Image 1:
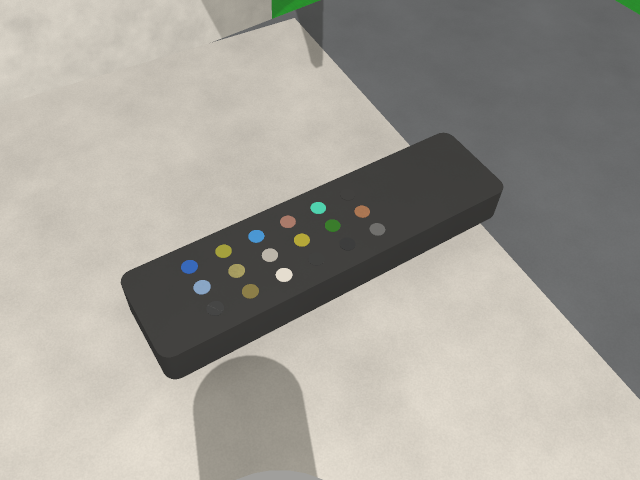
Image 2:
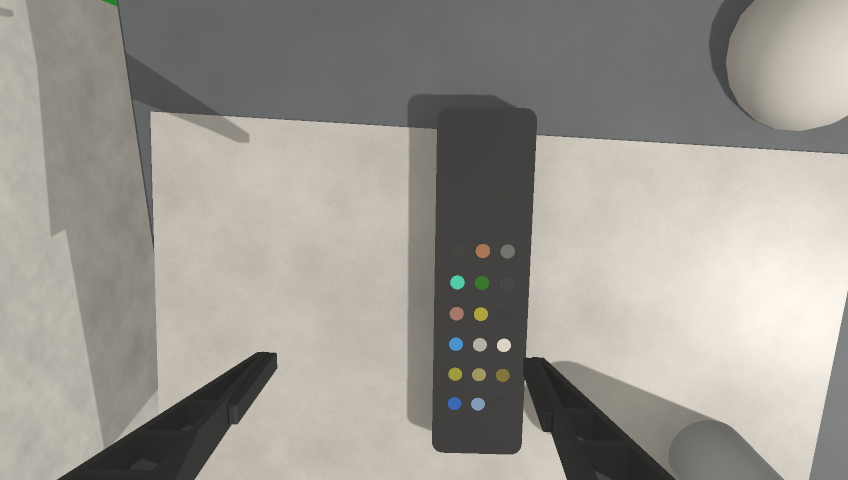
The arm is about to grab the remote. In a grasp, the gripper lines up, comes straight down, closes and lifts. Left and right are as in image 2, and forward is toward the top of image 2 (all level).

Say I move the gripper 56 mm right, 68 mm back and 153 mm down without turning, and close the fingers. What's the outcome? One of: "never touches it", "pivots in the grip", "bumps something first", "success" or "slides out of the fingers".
bumps something first

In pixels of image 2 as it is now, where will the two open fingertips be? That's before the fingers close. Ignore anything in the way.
[468, 369] and [584, 371]

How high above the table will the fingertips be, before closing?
1 mm
